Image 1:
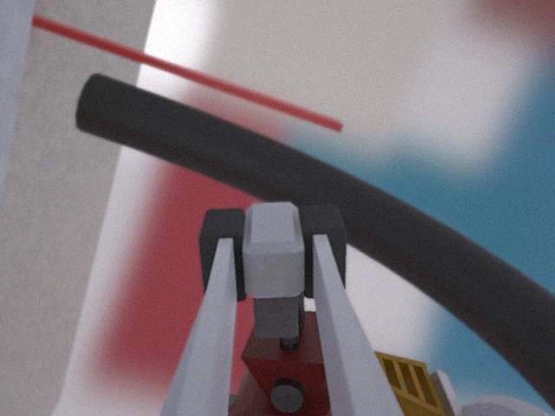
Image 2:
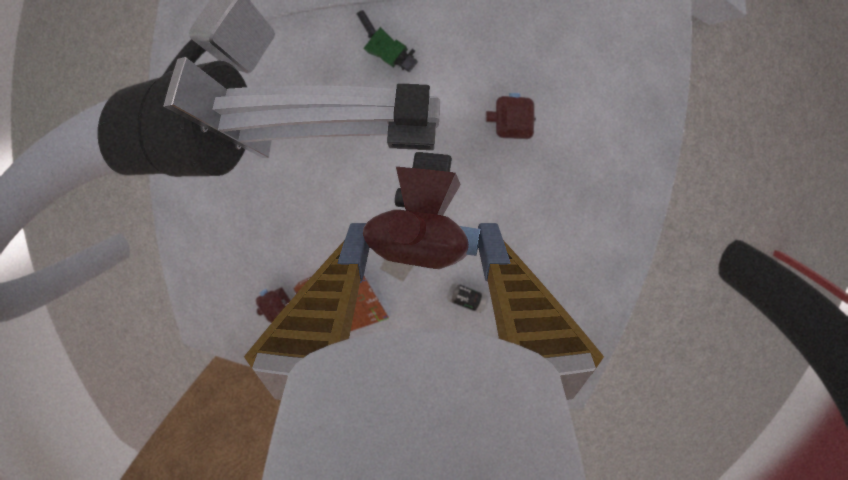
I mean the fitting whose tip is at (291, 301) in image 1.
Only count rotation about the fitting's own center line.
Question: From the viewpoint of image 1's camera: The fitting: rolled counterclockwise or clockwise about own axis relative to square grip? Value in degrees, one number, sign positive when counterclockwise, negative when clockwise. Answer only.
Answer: -12

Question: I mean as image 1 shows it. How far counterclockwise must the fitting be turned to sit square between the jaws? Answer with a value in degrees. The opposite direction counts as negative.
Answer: 12
